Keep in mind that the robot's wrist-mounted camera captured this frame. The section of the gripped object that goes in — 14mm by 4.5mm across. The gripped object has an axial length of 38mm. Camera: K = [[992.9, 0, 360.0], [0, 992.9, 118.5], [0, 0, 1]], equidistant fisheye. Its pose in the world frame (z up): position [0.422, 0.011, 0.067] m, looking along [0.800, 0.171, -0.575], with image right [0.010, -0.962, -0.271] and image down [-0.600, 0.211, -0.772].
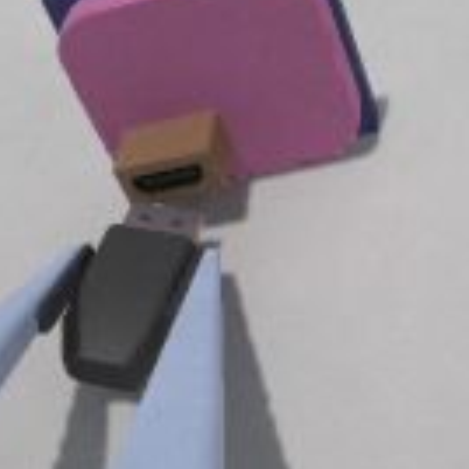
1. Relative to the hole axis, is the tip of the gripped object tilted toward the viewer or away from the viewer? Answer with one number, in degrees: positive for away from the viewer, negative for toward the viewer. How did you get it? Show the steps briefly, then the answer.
If it were straight, the gripped object would be seen about 44° from end-on
It's seen about 50° from end-on
Its tail end leans 50 - 44 = 6° away from the viewer, so its tip points toward the viewer
Answer: -6
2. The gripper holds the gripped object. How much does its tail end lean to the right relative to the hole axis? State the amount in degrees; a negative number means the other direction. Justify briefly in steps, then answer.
Tip at (170, 213)
30 mm back along its center line: (114, 337)
If it were straight, that would be at (143, 335)
The difference has a component of 28.2 px to the left
At about 6.0 px/mm, that's 28.2 / 6.0 = 4.7 mm
Its tail end leans asin(4.7 / 30) = 9° that way, so its tip points to the right
Answer: -9
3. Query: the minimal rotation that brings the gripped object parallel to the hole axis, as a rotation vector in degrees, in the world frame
[0, 0, 11]
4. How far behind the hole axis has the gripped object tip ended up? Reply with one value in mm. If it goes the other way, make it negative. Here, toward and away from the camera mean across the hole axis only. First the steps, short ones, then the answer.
Tip at (170, 213), hole at (168, 180)
Gap along the axis ≈ 2.7 mm
Pushed straight in, it lands at (172, 203)
Its miss has a component of 21.9 px away from the viewer
Scale that way ≈ 3.94 px/mm
Offset = 21.9 / 3.94 = 5.6 mm
Answer: 5.6
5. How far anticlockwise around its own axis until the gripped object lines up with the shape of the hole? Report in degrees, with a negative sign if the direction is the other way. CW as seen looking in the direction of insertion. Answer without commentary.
16
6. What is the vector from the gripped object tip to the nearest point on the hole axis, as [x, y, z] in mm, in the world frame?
[0.0, -1.6, 5.6]
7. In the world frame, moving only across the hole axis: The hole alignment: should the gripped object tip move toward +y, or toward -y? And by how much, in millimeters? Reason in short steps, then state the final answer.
Move to the right ≈ -1.7 mm, along [0.00, -0.84, -0.54]
Move away from the viewer ≈ -5.6 mm, along [0.00, 0.54, -0.84]
y: -1.7 × -0.84 + -5.6 × 0.54 = -1.6 mm
Answer: -y, 1.6 mm
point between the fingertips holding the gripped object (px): (145, 256)
